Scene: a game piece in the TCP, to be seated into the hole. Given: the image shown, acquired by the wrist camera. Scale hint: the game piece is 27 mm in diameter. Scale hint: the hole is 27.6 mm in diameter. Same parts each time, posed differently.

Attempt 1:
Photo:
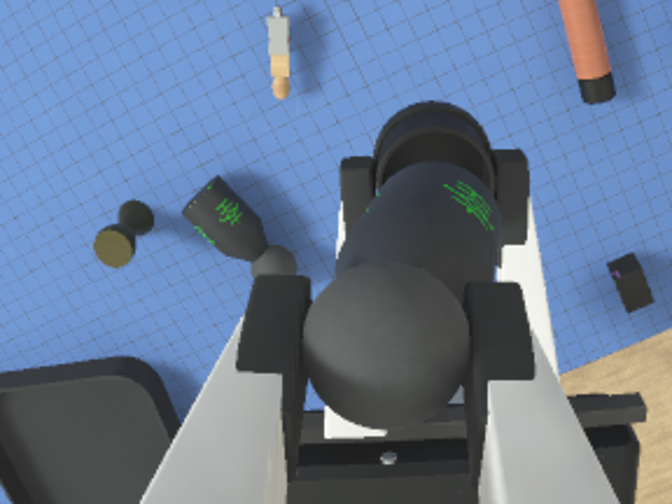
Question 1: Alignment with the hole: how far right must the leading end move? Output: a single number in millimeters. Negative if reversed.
+1.3
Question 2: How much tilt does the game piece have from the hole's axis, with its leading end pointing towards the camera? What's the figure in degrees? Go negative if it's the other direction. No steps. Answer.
-2
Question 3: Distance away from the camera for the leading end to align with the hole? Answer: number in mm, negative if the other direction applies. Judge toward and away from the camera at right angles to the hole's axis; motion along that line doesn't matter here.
+4.0
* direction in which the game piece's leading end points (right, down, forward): [0.13, -0.28, 0.95]

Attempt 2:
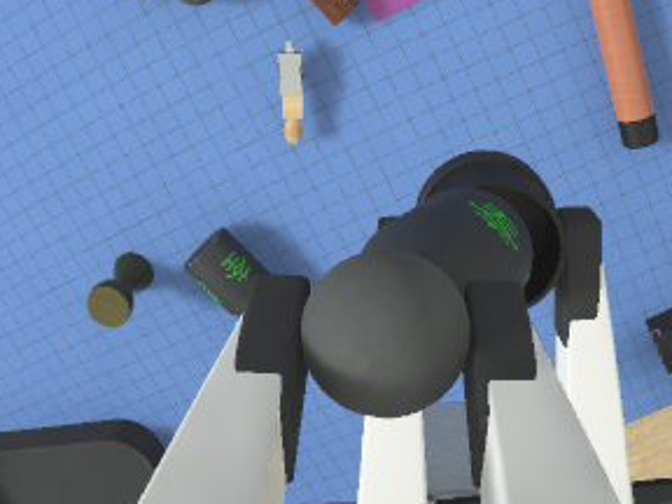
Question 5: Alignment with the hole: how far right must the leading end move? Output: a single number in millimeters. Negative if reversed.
+5.7
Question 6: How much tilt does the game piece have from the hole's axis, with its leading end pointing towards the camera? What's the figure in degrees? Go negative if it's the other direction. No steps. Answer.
-11
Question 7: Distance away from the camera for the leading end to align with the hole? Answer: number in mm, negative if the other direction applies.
+3.4
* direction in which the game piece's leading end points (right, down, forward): [0.25, -0.15, 0.96]

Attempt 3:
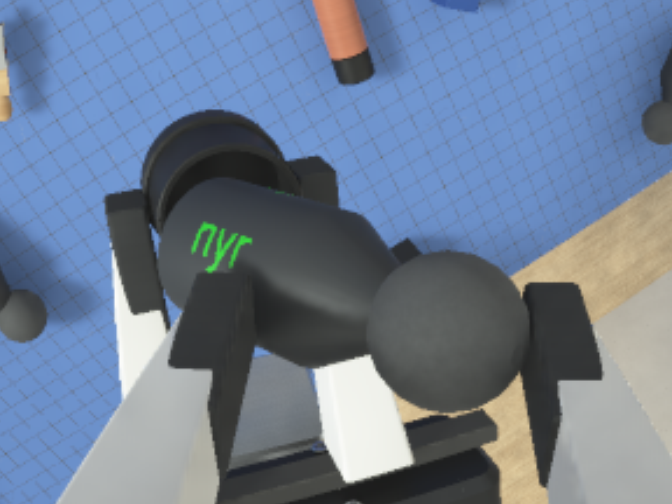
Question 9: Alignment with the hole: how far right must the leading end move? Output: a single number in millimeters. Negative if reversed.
+5.8
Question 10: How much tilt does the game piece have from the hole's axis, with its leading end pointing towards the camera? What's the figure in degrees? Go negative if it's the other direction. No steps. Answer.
+11
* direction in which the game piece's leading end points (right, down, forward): [-0.80, -0.19, 0.57]

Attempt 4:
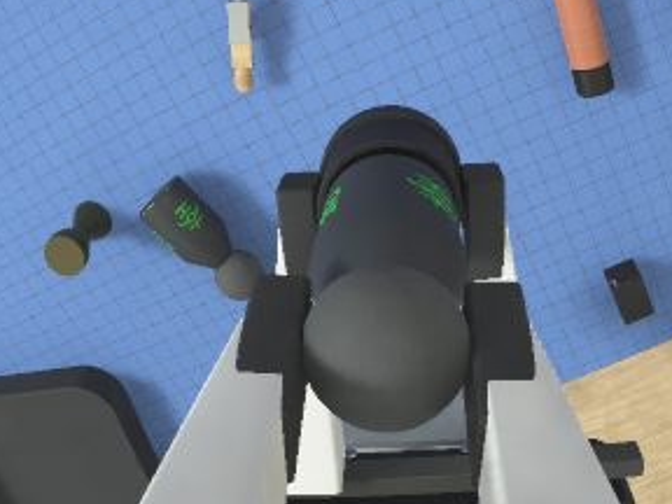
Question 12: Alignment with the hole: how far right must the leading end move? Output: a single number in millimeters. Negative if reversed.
0.0
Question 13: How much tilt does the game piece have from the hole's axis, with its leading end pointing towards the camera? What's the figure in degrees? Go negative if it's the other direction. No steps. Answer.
0
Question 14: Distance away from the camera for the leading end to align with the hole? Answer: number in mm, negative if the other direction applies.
0.0
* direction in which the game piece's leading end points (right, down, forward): [-0.04, -0.32, 0.95]
